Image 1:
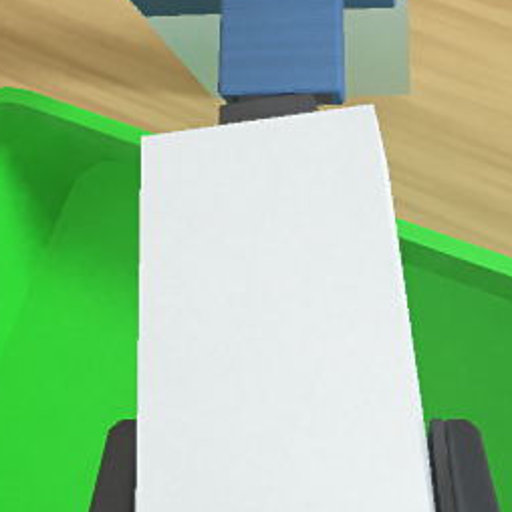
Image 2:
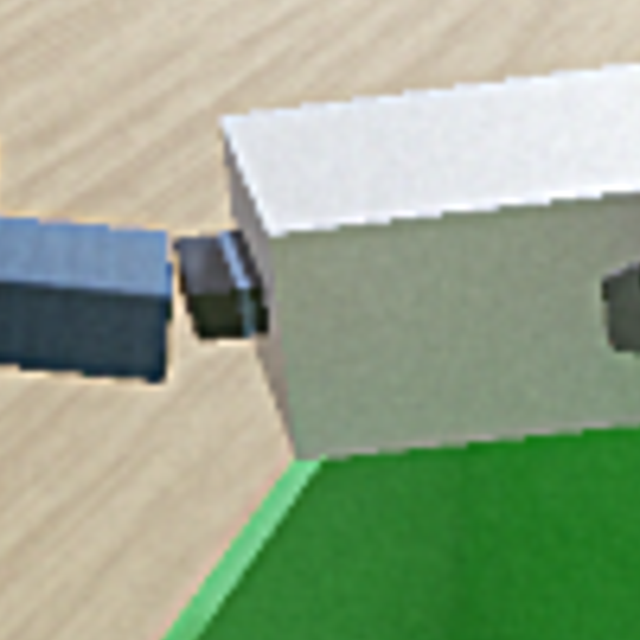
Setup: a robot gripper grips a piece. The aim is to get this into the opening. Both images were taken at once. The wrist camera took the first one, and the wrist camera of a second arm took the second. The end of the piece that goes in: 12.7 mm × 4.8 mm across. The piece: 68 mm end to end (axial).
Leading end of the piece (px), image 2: [184, 289]
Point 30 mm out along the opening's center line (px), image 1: [281, 340]
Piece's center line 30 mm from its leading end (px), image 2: [518, 249]
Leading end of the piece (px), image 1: [268, 105]
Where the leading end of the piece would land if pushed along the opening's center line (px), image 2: [170, 288]

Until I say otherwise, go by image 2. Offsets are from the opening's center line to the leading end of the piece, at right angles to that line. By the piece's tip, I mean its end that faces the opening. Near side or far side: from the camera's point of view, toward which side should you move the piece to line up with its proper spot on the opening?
Far side

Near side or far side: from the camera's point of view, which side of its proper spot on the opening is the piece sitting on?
Near side
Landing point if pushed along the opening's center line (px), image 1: [268, 96]
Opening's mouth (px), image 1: [283, 99]

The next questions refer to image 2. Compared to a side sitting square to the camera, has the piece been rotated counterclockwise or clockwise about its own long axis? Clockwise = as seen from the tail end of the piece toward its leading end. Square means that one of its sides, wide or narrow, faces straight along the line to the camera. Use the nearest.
Counterclockwise

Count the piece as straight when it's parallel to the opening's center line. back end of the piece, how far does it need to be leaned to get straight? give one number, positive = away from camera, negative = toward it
-2°

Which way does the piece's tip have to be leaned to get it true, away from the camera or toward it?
Away
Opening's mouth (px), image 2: [168, 305]
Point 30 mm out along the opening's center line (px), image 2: [506, 338]
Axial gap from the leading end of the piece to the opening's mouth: 1.2 mm

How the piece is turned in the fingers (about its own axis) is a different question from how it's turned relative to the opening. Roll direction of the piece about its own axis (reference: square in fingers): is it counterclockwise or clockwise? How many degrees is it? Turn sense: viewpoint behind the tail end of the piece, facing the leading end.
Counterclockwise, 9 degrees
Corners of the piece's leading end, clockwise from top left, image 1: [220, 104], [310, 92], [315, 105], [228, 118]

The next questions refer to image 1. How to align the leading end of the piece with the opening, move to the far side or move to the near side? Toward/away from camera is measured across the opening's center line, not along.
Far side

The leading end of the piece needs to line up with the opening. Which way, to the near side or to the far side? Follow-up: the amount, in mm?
Far side, 2.1 mm
